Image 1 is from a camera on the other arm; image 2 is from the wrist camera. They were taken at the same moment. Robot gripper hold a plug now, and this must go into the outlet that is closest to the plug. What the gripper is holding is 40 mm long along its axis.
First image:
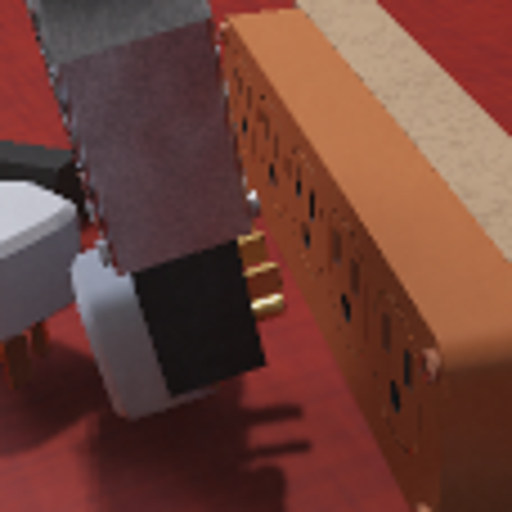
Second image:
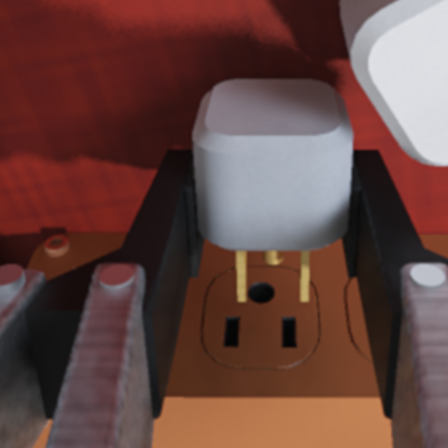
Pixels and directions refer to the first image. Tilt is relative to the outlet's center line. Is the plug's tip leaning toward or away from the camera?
It's leaning toward the camera.
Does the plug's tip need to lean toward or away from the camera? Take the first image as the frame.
It needs to lean away from the camera.
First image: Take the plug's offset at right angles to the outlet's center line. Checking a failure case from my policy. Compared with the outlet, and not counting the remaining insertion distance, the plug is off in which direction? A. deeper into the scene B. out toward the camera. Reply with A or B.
A
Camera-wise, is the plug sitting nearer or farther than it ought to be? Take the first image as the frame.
farther
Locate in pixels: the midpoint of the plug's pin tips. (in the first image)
[278, 280]
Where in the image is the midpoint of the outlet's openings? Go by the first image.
[346, 284]
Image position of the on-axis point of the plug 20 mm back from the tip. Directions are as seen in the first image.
[186, 310]
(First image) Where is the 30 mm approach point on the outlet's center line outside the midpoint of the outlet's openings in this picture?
[205, 308]
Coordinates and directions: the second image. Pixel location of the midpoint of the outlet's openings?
[260, 312]
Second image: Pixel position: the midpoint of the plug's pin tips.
[273, 276]
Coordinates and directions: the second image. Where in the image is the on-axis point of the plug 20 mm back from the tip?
[273, 196]
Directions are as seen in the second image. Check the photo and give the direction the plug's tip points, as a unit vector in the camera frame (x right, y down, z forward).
[0.00, 0.92, 0.39]
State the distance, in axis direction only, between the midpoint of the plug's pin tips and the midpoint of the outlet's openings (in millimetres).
14.0
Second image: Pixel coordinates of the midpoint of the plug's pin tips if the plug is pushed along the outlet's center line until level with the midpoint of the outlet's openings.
[272, 319]
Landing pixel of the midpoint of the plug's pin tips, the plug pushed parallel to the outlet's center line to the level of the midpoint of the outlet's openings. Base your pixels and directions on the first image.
[342, 270]
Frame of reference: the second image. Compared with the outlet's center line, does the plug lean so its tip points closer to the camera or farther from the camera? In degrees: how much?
9° closer
